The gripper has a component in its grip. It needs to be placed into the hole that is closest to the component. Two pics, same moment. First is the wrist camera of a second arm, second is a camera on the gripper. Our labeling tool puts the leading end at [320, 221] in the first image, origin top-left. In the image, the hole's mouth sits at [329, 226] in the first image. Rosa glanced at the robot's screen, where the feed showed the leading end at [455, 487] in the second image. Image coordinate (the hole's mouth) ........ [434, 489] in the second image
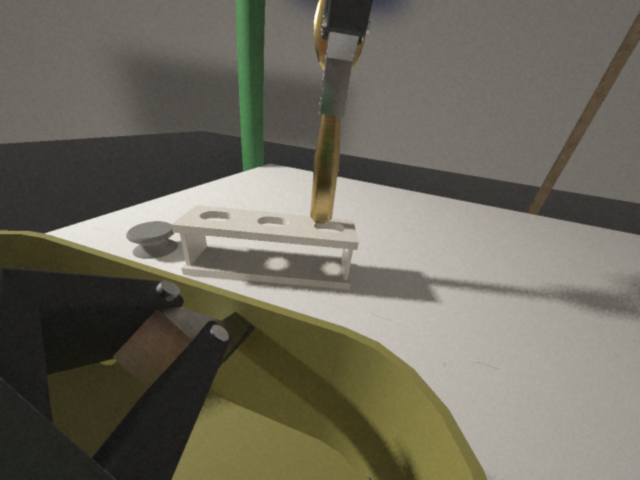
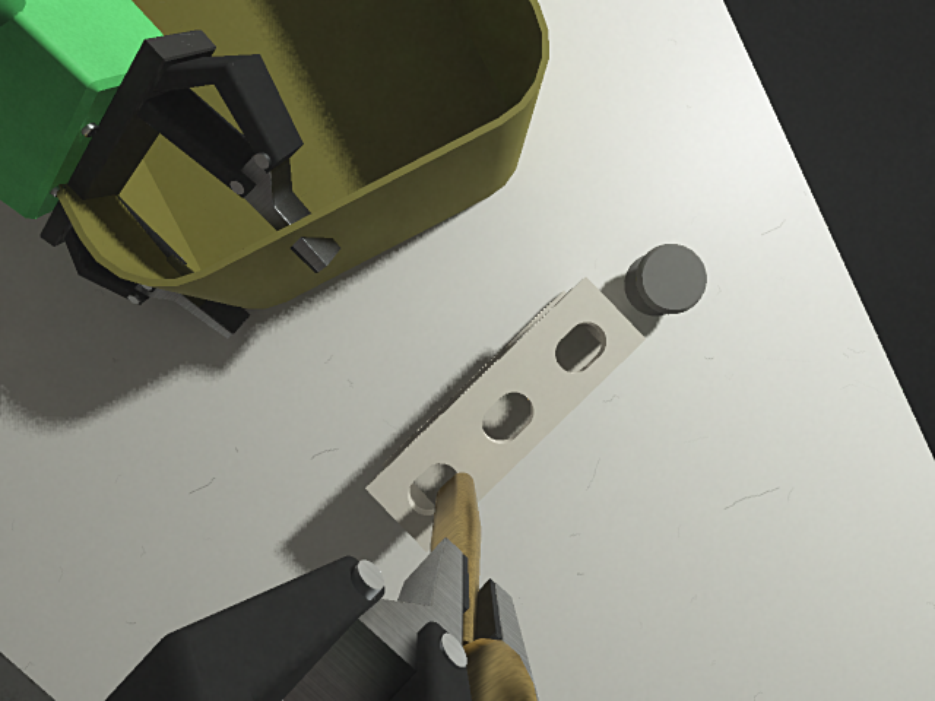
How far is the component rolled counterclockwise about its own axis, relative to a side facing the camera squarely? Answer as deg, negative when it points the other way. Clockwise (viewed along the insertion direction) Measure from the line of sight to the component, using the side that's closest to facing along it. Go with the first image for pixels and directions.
1

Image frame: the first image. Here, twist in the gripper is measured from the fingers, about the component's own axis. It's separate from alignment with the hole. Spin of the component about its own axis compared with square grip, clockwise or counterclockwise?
clockwise

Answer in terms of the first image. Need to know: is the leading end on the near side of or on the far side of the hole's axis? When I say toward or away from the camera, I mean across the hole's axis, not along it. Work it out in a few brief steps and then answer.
The first image: leading end at [320, 221], hole at [329, 226]
The second image: leading end at [455, 487], hole at [434, 489]
Let g be the gap along the axis, d the offset away from the first image's camera, and s the offset to the right in the first image
s ≈ -7.0 mm
In the first image it looks 2.8 mm out along the axis: 0.9 g + 0.44 d + 0.01 s = 2.8
In the second image it looks 8.2 mm across the axis (right is positive): 0.79 d - 0.61 s = 8.2
Solving: g = 0.8 mm, d = 5.0 mm
=> far side

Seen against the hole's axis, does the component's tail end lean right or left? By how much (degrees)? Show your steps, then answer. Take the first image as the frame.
Leading end at [320, 221]
50 mm back along its center line: [327, 152]
If it were straight, that would be at [328, 152]
The difference has a component of 0.5 px left
At about 1.54 px/mm, that's 0.5 / 1.54 = 0.3 mm
Its tail end leans asin(0.3 / 50) = 0° that way
=> 0 degrees

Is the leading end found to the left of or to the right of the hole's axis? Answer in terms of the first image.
left
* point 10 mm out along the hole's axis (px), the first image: [331, 214]
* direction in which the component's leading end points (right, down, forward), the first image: [-0.09, 0.88, 0.47]
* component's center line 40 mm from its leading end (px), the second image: [455, 531]
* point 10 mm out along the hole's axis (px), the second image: [432, 497]
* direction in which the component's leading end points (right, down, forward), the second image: [-0.03, 0.01, 1.00]
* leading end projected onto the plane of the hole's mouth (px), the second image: [455, 487]
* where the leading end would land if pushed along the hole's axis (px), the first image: [320, 222]

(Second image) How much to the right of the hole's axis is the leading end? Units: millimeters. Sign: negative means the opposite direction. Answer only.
8.4
